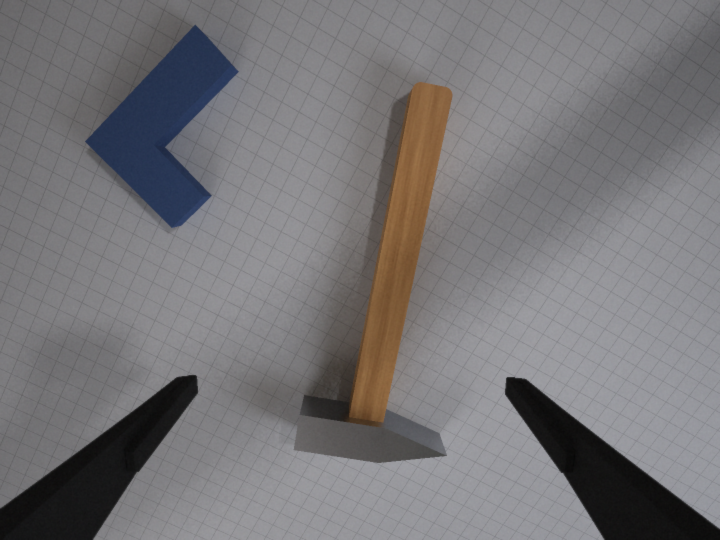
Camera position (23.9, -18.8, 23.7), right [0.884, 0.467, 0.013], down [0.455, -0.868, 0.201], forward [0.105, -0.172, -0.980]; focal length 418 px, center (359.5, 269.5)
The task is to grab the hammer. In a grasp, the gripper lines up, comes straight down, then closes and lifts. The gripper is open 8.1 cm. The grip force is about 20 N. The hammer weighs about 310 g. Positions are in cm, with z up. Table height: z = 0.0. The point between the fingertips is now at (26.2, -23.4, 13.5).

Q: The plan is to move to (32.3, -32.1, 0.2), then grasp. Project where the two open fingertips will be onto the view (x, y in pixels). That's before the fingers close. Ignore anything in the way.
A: (308, 441) and (438, 441)

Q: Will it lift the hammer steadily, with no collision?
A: No.

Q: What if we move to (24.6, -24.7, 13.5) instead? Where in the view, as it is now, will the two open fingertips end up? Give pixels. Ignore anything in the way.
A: (121, 400) and (427, 401)

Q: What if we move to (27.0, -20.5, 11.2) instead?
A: (287, 284) and (549, 286)

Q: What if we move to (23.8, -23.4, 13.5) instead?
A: (109, 342) and (424, 344)
